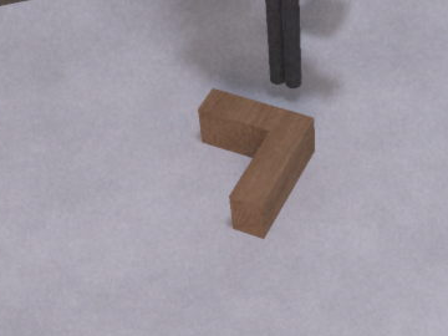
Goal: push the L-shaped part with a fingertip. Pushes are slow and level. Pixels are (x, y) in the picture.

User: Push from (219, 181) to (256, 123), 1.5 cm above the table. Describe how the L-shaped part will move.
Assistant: It slides, and turns clockwise by about 10° (seen from above).

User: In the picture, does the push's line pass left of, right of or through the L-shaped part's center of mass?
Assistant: Left of it
